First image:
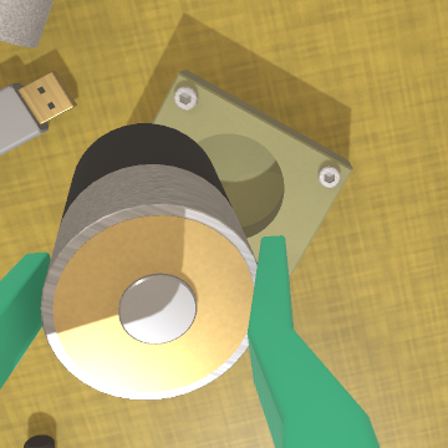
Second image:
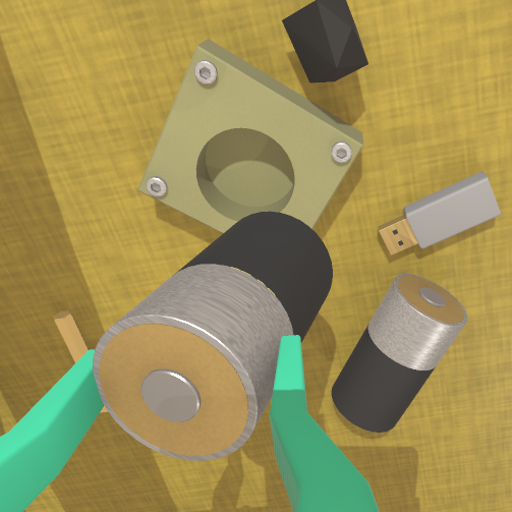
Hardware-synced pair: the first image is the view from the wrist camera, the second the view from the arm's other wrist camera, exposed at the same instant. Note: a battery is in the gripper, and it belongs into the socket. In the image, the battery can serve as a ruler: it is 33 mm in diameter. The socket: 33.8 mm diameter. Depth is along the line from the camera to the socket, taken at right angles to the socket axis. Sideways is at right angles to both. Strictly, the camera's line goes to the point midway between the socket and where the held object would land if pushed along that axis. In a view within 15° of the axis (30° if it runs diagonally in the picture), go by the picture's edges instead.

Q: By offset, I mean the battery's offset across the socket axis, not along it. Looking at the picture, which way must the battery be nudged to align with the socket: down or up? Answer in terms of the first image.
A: Down
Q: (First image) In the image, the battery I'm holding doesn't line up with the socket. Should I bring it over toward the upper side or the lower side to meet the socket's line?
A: lower
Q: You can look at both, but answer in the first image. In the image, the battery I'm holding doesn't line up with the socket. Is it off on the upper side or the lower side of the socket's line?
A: upper
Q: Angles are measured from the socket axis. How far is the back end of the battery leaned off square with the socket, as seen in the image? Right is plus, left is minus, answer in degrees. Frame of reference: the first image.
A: 12°
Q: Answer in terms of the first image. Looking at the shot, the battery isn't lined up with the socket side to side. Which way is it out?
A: Left
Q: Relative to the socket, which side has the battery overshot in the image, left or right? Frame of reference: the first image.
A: Left
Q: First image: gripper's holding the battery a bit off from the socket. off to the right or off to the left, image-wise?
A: to the left
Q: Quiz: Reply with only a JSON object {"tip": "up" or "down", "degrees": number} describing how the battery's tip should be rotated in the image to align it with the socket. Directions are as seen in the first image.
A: {"tip": "down", "degrees": 5}
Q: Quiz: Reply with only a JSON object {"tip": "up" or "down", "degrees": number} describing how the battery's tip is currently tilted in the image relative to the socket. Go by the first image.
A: {"tip": "up", "degrees": 5}
